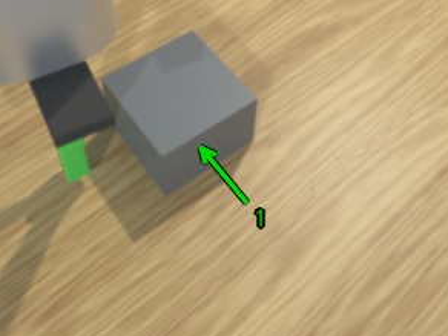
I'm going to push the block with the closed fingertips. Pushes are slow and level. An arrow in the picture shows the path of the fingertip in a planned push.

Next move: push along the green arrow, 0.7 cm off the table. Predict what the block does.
It slides along with almost no turn.
